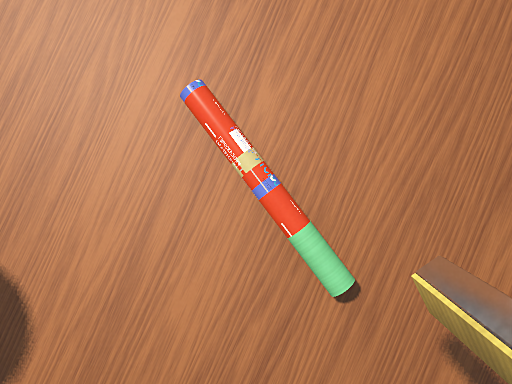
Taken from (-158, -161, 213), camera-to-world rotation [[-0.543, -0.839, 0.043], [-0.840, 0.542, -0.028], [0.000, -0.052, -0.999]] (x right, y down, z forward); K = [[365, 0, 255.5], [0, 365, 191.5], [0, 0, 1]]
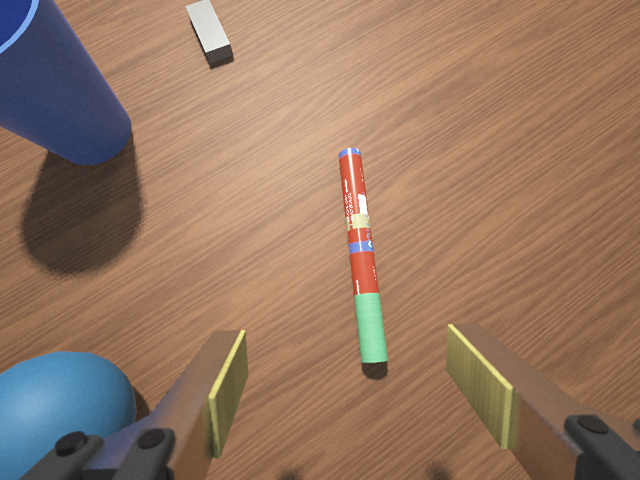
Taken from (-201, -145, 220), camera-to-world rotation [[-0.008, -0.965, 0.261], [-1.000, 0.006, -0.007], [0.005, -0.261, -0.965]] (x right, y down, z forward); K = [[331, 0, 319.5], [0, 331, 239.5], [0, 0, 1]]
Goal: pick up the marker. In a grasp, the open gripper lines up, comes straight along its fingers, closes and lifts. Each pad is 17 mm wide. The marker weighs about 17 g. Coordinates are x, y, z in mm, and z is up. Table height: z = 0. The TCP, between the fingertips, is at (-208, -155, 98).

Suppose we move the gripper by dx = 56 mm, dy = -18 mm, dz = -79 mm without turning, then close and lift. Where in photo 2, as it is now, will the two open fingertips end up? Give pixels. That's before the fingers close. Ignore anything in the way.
(305, 249) and (417, 247)

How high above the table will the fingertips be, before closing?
19 mm

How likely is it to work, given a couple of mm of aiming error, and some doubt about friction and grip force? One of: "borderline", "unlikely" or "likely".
unlikely
